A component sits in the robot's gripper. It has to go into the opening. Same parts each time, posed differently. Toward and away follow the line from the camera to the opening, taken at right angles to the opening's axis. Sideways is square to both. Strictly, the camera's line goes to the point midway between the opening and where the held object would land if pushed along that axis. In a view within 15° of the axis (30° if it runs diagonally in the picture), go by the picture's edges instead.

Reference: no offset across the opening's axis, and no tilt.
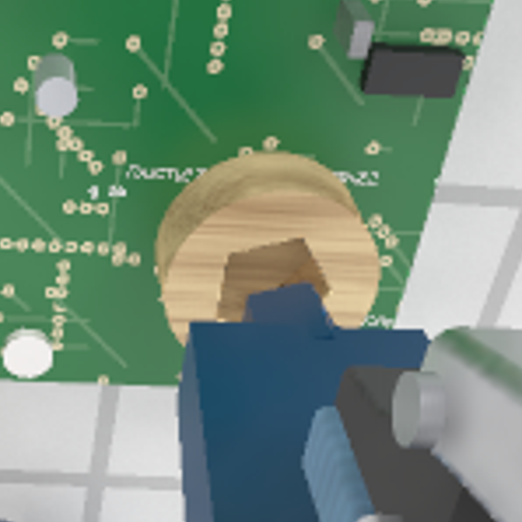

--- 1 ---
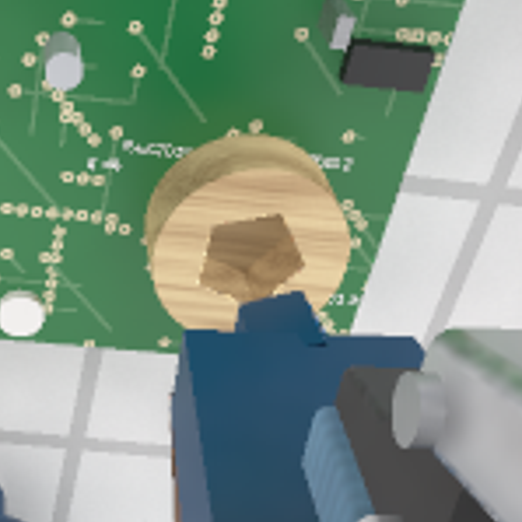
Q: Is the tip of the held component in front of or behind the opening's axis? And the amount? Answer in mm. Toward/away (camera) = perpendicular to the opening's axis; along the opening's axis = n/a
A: 3 mm in front
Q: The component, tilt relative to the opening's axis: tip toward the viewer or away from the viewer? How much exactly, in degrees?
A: 1° away
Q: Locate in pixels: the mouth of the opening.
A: x=250, y=260

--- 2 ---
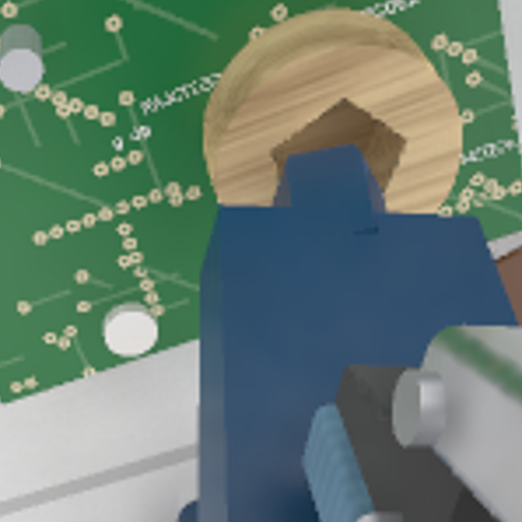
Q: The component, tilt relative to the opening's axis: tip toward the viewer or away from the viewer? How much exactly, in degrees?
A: 16° toward
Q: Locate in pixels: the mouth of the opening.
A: x=337, y=166

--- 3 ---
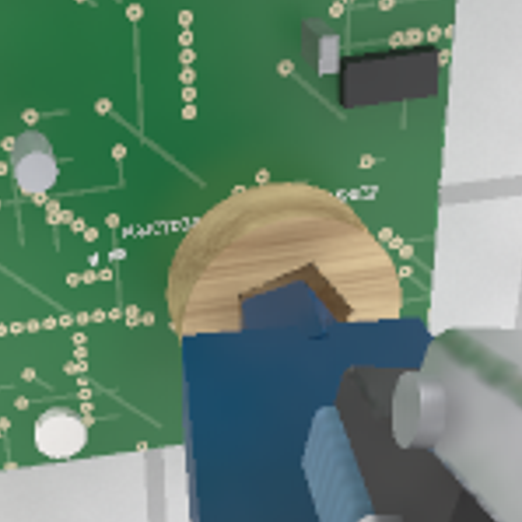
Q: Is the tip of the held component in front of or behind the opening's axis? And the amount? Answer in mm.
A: 1 mm in front
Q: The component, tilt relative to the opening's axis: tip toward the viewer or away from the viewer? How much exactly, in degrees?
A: 3° toward
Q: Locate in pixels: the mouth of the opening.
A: x=291, y=320

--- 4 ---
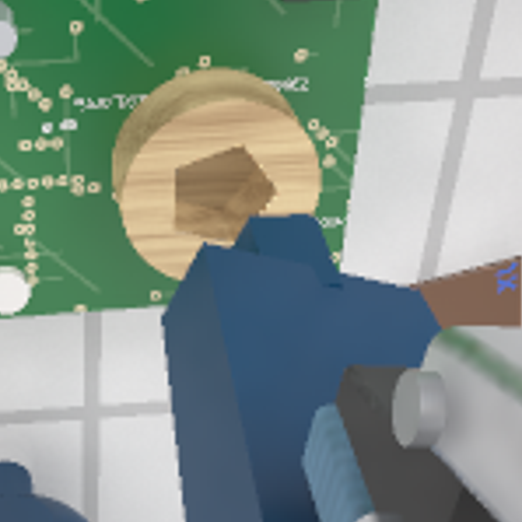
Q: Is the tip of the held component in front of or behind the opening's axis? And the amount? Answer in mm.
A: 5 mm in front
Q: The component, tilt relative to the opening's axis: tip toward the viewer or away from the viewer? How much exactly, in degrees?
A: 9° toward
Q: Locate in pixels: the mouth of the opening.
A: x=221, y=196

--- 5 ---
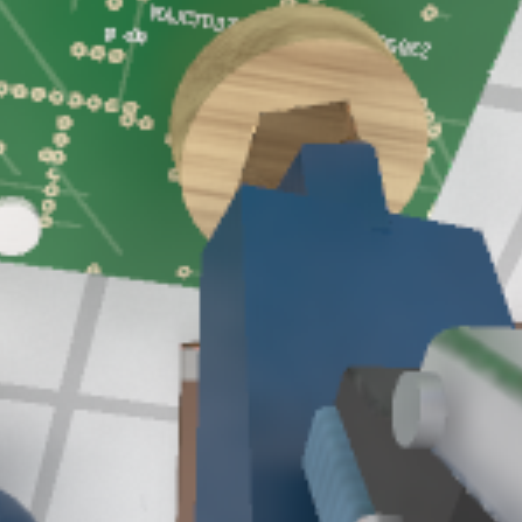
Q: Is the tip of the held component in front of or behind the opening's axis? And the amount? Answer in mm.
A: 2 mm behind
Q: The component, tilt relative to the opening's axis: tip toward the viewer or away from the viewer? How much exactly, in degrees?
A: 16° toward
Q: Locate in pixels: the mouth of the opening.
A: x=303, y=161

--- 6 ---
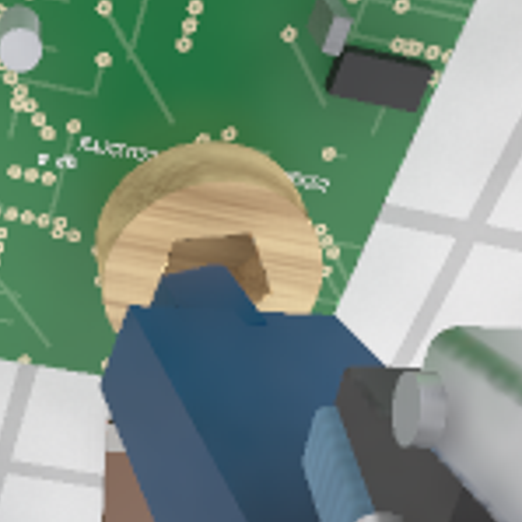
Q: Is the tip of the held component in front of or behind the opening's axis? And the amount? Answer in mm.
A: 2 mm in front
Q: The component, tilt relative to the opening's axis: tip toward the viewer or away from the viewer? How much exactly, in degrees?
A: 8° toward
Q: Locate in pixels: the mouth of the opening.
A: x=212, y=282

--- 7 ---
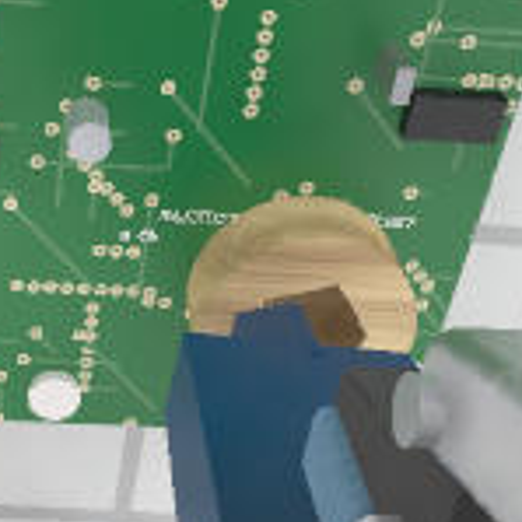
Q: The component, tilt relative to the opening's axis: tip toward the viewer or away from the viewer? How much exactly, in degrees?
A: 2° away
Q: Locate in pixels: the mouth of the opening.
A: x=306, y=335
